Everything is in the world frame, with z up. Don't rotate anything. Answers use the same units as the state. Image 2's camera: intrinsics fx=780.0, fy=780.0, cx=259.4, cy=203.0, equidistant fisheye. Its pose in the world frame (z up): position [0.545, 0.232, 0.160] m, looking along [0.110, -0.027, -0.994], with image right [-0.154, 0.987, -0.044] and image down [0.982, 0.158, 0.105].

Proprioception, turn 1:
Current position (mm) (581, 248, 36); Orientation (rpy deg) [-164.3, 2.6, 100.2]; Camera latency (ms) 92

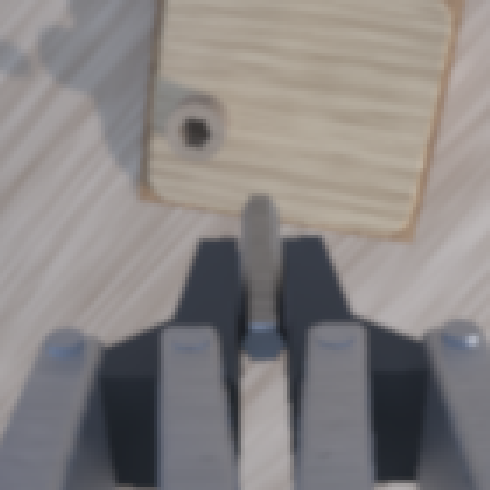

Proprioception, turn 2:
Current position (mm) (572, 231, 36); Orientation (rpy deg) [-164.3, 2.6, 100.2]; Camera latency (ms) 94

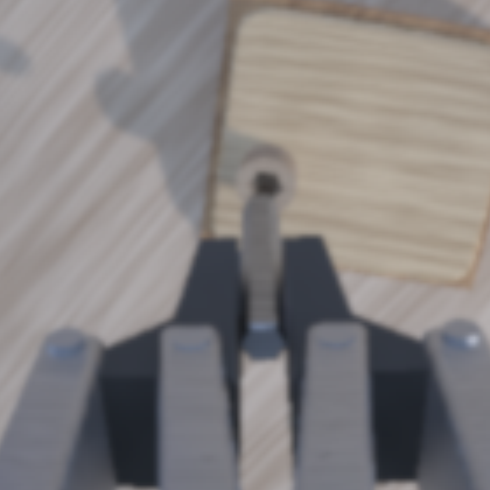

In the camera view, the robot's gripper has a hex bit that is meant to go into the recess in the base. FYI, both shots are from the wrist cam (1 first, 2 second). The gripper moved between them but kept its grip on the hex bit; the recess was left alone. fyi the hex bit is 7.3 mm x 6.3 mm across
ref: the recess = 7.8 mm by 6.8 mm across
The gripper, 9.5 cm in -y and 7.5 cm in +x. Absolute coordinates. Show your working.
Now at (572, 231, 36)
Move by (75, -95, 0)
x: 572 + 75 = 647
y: 231 - 95 = 136
z: 36 + 0 = 36
So: (647, 136, 36)
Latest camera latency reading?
94 ms
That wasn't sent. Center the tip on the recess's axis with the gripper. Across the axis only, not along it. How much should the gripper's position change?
(1, 0, 0)
